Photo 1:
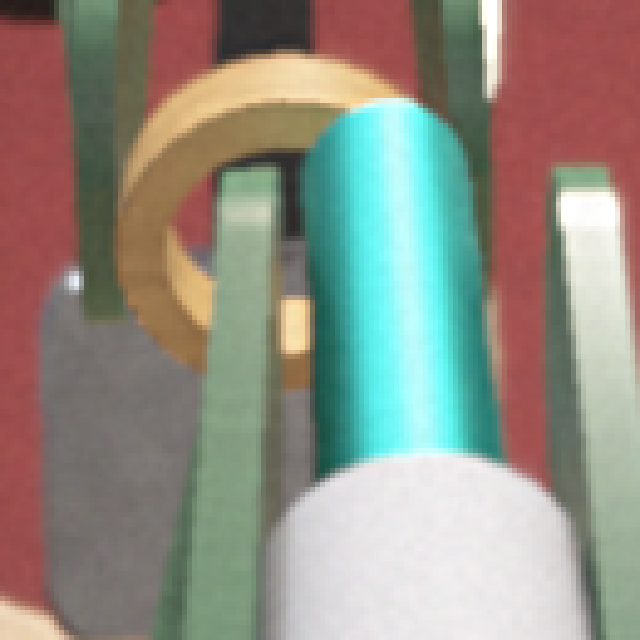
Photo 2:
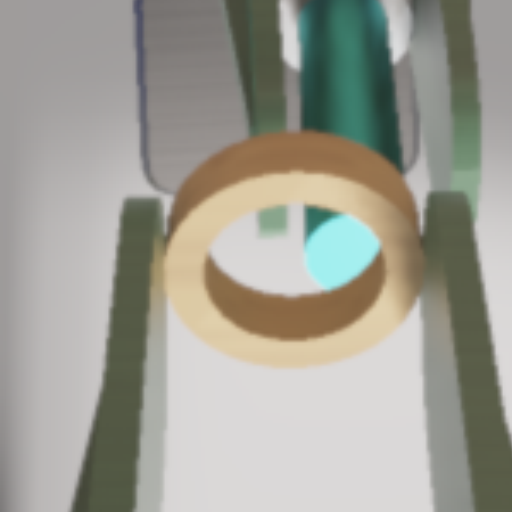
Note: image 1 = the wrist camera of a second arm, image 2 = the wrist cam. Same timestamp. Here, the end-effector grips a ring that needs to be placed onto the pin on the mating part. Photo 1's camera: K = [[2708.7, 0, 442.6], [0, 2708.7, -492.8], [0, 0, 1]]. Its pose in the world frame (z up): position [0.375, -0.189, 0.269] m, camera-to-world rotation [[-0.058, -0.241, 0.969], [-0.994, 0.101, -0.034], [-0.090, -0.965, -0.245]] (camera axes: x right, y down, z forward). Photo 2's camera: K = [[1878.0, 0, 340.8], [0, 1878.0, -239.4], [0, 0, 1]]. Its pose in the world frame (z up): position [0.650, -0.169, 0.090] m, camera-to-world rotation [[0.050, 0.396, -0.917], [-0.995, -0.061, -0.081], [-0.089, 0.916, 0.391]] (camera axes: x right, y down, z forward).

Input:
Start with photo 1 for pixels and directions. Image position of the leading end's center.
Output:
(286, 250)
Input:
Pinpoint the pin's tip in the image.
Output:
(385, 175)
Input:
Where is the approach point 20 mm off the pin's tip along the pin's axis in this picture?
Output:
(370, 2)
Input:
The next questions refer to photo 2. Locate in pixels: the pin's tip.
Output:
(358, 255)
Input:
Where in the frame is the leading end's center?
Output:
(293, 228)
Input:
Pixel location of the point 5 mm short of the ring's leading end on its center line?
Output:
(294, 272)
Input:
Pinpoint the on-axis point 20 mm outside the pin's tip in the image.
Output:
(371, 437)
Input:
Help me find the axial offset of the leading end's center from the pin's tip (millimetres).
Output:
6.5
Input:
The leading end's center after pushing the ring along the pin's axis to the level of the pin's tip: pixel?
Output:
(292, 175)
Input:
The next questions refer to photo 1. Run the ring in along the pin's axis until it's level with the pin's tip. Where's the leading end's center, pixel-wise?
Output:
(287, 315)
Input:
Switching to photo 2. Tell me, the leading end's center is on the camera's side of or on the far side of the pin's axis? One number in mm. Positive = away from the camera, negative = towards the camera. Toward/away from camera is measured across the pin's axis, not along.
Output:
-9.5
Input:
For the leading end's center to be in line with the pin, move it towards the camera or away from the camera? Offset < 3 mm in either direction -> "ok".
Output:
away
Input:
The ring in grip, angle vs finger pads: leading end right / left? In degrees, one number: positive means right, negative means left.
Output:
0.0
